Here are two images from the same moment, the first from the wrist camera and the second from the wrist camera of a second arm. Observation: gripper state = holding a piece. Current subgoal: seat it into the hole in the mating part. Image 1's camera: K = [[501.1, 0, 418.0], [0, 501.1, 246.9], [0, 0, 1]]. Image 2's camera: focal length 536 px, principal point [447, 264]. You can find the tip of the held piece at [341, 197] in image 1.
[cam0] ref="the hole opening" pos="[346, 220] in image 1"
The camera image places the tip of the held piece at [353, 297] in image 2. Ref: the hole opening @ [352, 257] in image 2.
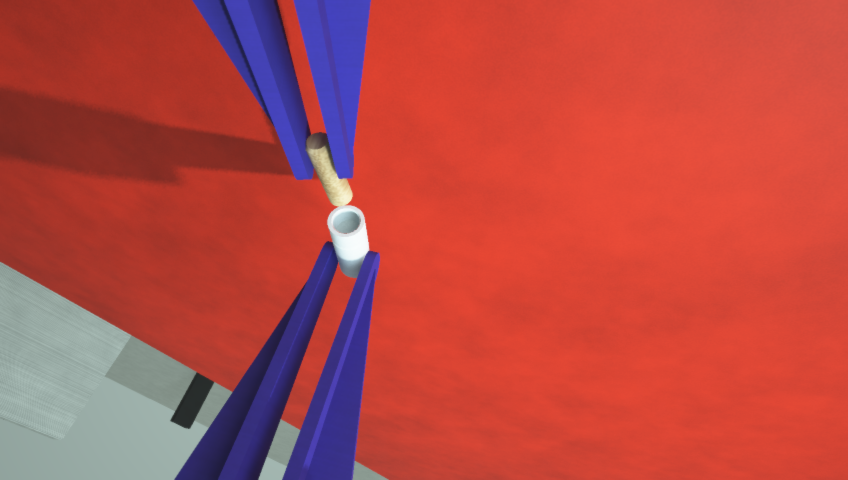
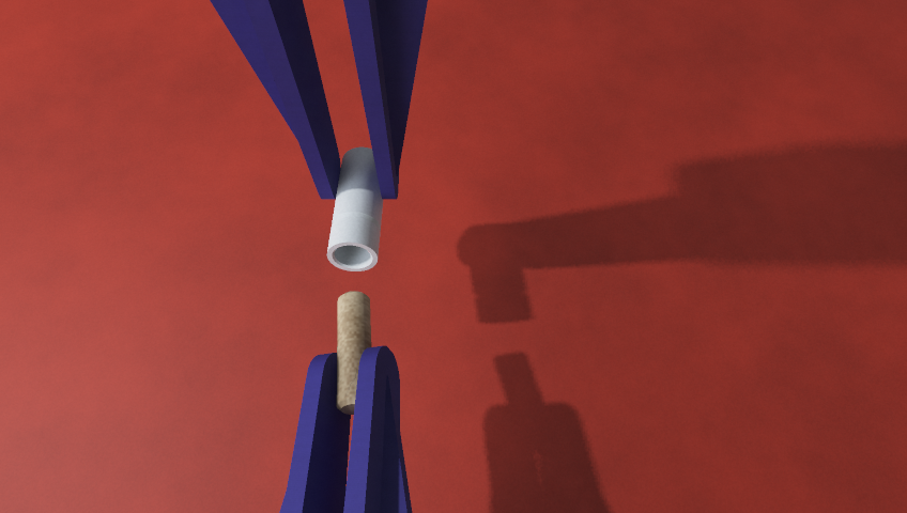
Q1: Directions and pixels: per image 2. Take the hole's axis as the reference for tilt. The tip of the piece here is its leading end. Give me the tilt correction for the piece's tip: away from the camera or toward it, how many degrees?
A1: Toward the camera, 3°

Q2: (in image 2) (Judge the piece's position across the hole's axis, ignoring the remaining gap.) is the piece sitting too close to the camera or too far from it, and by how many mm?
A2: too far from the camera, 2.5 mm

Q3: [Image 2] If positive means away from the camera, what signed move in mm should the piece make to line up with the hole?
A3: -2.5 mm

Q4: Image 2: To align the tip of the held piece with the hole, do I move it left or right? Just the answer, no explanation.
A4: left

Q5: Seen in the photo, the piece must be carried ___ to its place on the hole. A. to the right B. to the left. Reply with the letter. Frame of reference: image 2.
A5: B
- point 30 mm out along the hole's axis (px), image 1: [336, 178]
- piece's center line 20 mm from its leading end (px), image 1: [328, 166]
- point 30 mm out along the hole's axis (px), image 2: [341, 347]
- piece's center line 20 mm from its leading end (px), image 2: [354, 359]
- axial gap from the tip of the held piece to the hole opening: 12.6 mm
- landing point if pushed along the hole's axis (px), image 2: [358, 262]
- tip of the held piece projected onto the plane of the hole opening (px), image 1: [345, 214]
